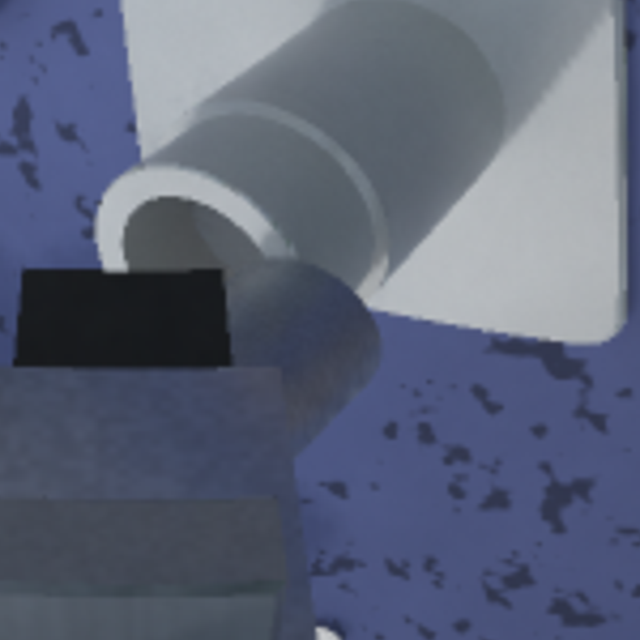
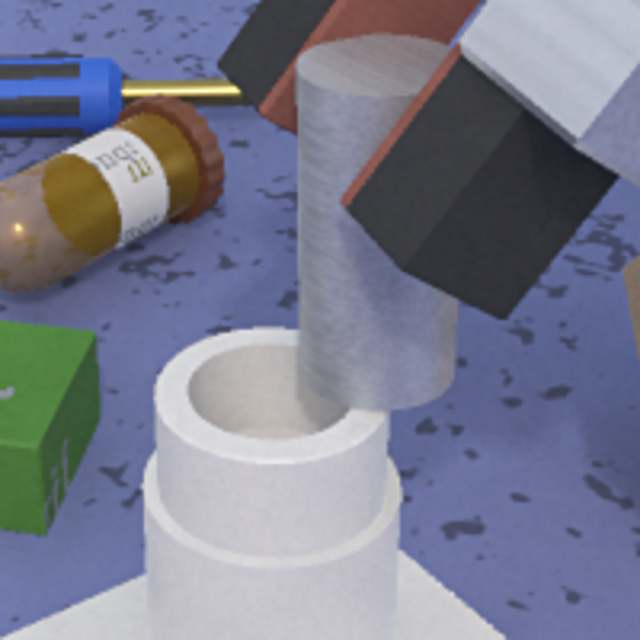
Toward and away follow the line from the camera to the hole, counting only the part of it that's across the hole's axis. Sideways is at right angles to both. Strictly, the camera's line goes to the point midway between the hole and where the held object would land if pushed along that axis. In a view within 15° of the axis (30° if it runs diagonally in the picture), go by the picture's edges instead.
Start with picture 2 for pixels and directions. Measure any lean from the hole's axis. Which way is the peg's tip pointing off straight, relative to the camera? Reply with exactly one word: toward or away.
toward
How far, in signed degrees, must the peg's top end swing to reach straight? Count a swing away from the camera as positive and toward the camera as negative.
-2°
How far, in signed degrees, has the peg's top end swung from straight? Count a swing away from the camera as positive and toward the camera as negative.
+2°
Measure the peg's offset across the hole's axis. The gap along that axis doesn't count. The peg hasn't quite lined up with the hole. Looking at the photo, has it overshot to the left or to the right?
It has overshot to the right.
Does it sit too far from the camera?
Yes.
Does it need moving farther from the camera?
No.
